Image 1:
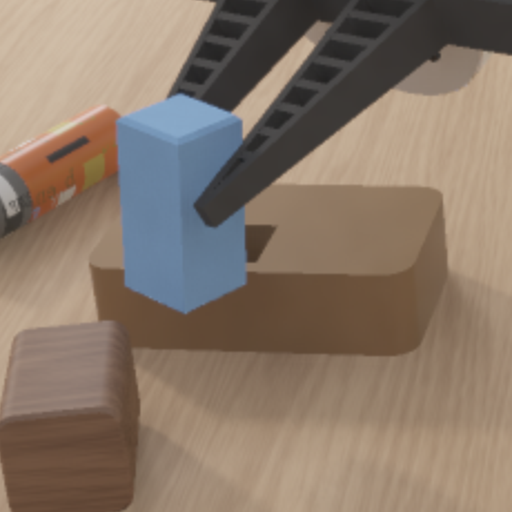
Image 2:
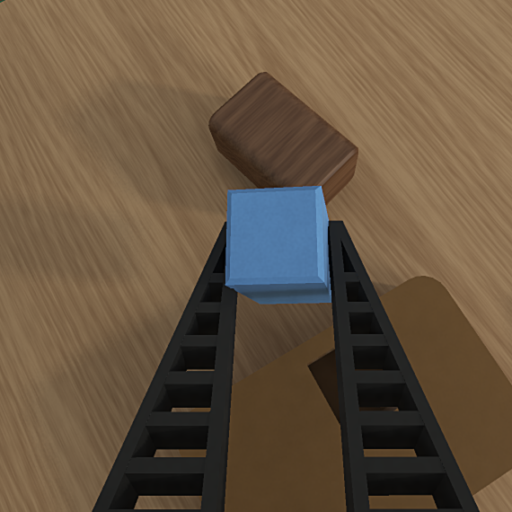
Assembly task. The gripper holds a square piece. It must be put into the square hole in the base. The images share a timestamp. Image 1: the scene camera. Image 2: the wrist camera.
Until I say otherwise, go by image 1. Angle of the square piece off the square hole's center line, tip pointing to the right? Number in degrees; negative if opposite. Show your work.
Tip at (186, 288)
30 mm back along its center line: (181, 177)
If it were straight, that would be at (170, 176)
The difference has a component of 11.2 px to the right
At about 4.25 px/mm, that's 11.2 / 4.25 = 2.6 mm
Its tail end leans asin(2.6 / 30) = 5° that way, so its tip points to the left
=> -5
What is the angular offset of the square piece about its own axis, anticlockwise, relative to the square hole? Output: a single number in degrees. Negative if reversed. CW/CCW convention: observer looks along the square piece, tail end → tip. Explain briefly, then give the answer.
Across its tip, its midline runs from (158, 301) to (212, 275)
Matched to the square hole, that would run from (174, 306) to (196, 271)
So it's rolled about 29° clockwise
=> -29
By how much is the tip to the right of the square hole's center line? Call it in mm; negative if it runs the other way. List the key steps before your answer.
Tip at (186, 288), square hole at (227, 242)
Gap along the axis ≈ 4.6 mm
Pushed straight in, it lands at (188, 305)
Its miss has a component of 46.8 px to the left
Scale that way ≈ 3.99 px/mm
Offset = 46.8 / 3.99 = 11.7 mm
=> -11.7
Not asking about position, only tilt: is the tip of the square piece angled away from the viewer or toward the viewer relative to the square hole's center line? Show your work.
Tip at (186, 288)
30 mm back along its center line: (181, 177)
If it were straight, that would be at (170, 176)
The difference has a component of 1.5 px toward the viewer
At about 1.67 px/mm, that's 1.5 / 1.67 = 0.9 mm
Its tail end leans asin(0.9 / 30) = 2° that way, so its tip points away from the viewer
=> away
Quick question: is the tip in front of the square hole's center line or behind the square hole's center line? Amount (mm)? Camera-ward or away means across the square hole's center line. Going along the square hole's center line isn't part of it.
32.9 mm in front
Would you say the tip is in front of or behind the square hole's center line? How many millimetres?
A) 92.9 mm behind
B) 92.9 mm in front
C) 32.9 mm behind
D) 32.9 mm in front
D
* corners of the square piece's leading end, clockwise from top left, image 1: (132, 289), (187, 264), (239, 287), (185, 314)
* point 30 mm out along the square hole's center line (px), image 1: (213, 136)
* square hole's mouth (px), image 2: (360, 379)
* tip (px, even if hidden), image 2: (296, 267)
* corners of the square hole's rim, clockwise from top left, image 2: (306, 363), (372, 323), (416, 396), (348, 439)
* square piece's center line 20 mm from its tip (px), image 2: (288, 254)
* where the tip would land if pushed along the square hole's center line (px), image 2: (296, 270)
